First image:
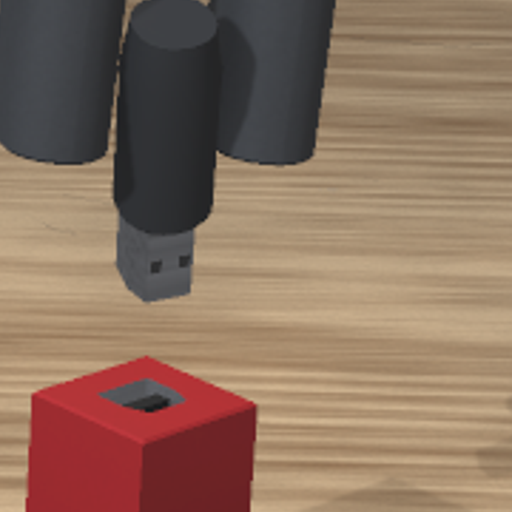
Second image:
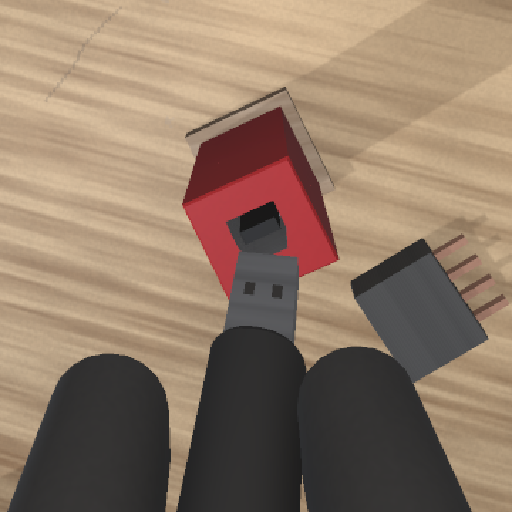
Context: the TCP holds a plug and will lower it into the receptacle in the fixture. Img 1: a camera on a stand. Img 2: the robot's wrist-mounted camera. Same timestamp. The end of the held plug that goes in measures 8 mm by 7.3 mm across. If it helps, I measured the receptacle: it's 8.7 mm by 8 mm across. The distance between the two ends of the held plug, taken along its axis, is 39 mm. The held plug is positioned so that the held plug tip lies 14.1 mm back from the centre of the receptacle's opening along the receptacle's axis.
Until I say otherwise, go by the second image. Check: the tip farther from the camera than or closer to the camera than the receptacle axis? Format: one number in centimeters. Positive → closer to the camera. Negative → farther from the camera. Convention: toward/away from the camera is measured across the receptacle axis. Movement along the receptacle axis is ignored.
0.2
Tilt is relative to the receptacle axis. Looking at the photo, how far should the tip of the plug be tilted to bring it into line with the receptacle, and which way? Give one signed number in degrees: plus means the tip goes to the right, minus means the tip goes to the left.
-8°
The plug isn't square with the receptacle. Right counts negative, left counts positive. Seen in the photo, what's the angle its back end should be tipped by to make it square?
-8°
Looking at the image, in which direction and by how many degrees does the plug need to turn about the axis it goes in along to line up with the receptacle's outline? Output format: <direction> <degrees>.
counterclockwise 25
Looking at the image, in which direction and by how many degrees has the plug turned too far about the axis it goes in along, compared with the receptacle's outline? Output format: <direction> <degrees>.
clockwise 25
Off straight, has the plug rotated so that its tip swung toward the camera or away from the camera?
Toward the camera
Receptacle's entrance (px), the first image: (145, 396)
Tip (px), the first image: (157, 280)
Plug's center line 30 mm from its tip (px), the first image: (169, 83)
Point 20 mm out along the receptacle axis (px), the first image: (155, 239)
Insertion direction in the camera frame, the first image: [-0.03, 0.95, 0.32]
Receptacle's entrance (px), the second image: (260, 233)
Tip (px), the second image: (269, 272)
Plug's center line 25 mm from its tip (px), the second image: (241, 493)
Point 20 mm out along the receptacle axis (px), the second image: (260, 311)
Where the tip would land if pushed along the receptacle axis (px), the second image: (267, 223)
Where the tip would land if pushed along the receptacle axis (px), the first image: (150, 390)
